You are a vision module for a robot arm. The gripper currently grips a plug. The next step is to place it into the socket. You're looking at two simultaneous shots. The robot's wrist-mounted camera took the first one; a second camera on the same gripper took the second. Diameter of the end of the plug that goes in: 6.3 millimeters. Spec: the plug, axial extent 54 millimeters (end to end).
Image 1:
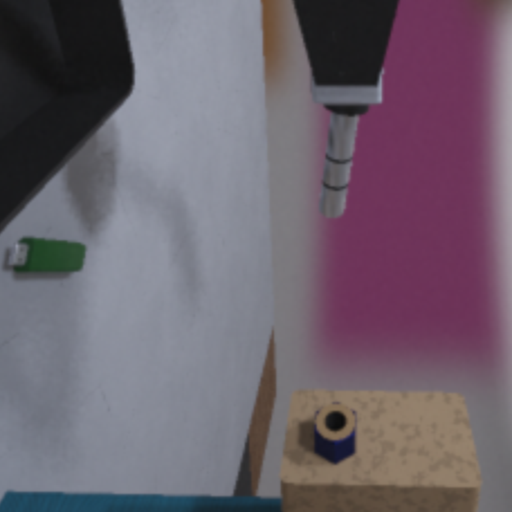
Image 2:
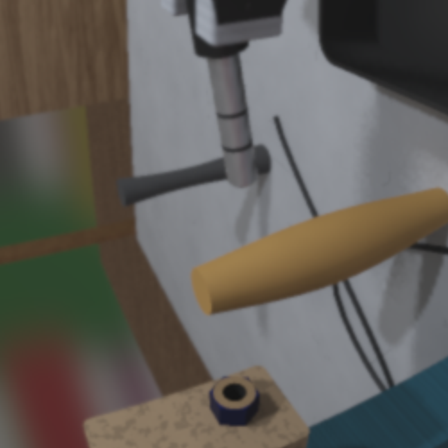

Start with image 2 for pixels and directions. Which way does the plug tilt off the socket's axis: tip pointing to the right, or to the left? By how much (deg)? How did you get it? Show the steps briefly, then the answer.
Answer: Tip at (243, 181)
20 mm back along its center line: (229, 95)
If it were straight, that would be at (245, 95)
The difference has a component of 15.9 px to the left
At about 5.13 px/mm, that's 15.9 / 5.13 = 3.1 mm
Its back end leans asin(3.1 / 20) = 9° that way, so its tip points to the right
Answer: 9 degrees right
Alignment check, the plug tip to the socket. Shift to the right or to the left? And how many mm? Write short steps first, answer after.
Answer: Tip at (243, 181), socket at (234, 392)
Gap along the axis ≈ 72.4 mm
Pushed straight in, it lands at (236, 391)
Its miss has a component of 2.2 px to the right
Scale that way ≈ 3.59 px/mm
Offset = 2.2 / 3.59 = 0.6 mm
Answer: 0.6 mm left
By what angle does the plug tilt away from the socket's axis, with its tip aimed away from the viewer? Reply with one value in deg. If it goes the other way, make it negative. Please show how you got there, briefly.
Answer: If it were straight, the plug would be seen about 57° from end-on
It's seen about 58° from end-on
Its back end leans 58 - 57 = 1° away from the viewer, so its tip points toward the viewer
Answer: -1
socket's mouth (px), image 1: (335, 421)
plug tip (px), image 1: (330, 212)
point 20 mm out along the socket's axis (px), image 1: (335, 370)
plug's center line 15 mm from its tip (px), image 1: (338, 161)
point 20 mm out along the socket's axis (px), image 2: (236, 347)
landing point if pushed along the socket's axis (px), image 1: (333, 421)
